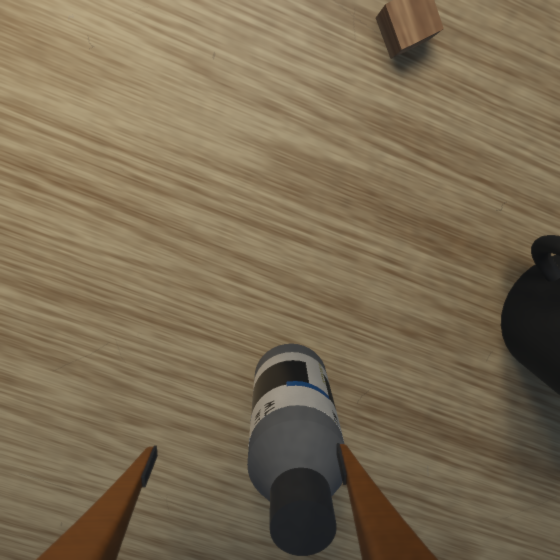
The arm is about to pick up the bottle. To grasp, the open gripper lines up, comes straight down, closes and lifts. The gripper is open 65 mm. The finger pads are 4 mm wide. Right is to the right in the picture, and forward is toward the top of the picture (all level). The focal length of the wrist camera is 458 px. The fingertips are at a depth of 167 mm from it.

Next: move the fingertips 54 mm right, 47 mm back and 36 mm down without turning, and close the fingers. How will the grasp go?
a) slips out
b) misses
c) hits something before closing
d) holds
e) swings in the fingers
c

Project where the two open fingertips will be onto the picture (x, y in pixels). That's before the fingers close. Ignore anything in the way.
[299, 489] and [438, 487]

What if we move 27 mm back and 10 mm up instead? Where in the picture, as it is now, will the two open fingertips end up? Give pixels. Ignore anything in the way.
[155, 532] and [337, 530]

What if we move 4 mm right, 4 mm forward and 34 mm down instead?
[184, 394] and [334, 392]

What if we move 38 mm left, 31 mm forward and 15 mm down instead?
[59, 356] and [232, 354]
